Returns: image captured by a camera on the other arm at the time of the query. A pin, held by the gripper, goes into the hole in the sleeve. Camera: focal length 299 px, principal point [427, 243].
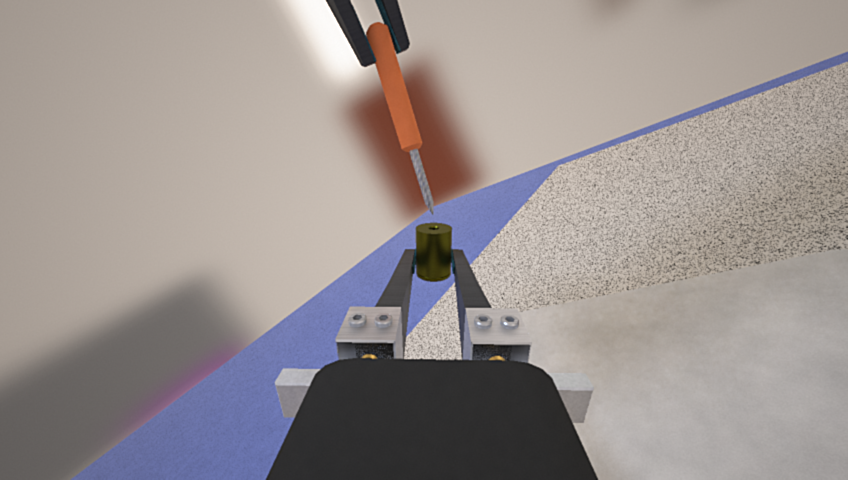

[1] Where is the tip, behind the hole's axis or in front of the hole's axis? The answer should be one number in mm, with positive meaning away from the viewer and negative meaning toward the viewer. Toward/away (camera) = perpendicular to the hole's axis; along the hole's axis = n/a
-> 2
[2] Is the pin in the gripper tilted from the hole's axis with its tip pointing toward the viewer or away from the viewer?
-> toward
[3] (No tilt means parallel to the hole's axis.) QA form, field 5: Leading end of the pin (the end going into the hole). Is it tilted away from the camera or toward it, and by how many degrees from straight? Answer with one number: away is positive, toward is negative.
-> -8°
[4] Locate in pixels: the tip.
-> [432, 214]
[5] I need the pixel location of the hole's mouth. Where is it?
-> [433, 227]
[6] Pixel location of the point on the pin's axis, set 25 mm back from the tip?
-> [419, 169]
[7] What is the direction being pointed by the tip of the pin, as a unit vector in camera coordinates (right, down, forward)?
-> [0.29, 0.94, 0.20]
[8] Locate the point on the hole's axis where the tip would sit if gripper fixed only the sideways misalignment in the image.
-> [433, 215]
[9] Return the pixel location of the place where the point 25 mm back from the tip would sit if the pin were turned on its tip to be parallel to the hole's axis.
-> [433, 167]
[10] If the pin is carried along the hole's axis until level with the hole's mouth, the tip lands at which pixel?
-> [432, 227]
